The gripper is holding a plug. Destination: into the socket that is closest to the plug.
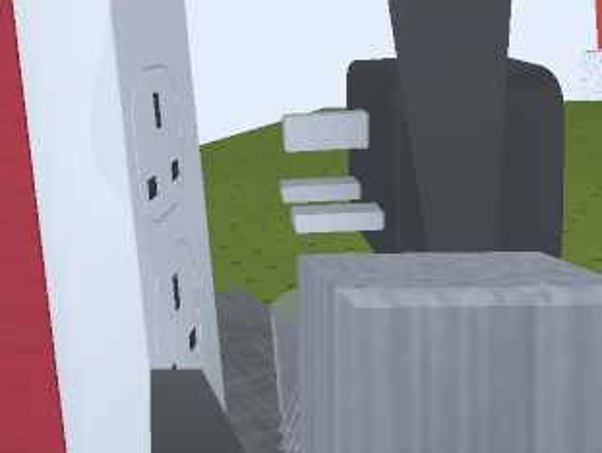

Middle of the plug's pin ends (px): [284, 164]
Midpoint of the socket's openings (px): [160, 140]
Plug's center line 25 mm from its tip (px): [397, 159]
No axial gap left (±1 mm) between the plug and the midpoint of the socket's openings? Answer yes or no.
No
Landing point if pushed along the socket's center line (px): [160, 171]
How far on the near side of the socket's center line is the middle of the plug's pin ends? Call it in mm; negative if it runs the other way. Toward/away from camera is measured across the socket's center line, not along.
1.7
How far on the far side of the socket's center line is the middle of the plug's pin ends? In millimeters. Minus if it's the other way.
-1.7
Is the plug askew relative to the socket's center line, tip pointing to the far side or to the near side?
Near side
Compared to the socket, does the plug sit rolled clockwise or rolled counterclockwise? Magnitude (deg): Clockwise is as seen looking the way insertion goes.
4.1° counterclockwise
